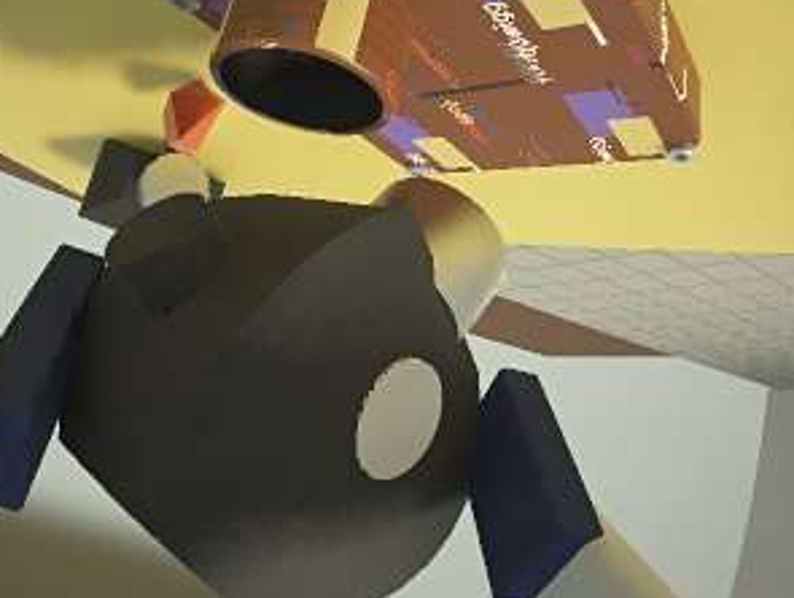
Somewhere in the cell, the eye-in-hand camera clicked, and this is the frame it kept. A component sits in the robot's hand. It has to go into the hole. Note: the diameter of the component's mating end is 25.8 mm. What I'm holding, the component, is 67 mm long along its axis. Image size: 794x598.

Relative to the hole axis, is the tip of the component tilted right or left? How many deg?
right, 26 deg

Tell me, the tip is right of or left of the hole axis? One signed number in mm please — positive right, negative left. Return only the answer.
29.8

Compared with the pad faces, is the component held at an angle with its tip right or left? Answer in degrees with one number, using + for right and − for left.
30

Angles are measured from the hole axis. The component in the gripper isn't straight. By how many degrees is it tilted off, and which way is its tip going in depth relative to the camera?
19°, tip away from the camera

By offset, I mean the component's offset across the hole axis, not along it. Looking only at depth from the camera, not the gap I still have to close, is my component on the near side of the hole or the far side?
It's on the far side.

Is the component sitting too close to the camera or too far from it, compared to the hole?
Too far
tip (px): (444, 235)
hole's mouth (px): (300, 93)
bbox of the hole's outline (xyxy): [219, 47, 383, 131]
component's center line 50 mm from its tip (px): (245, 457)
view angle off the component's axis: 55 deg
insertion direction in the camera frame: [0.24, -0.92, 0.32]
